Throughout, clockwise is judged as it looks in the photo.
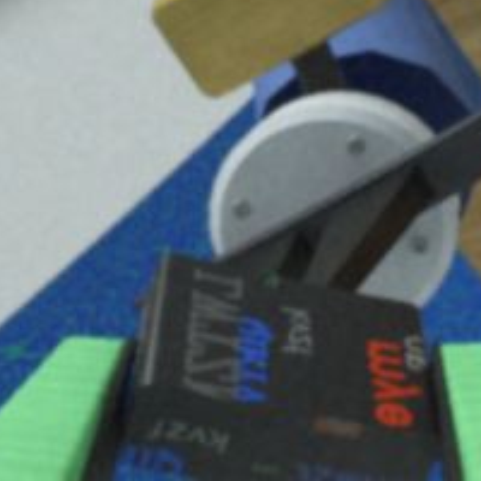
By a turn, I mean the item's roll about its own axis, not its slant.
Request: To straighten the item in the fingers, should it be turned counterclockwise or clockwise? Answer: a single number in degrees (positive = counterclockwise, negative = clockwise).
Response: 17
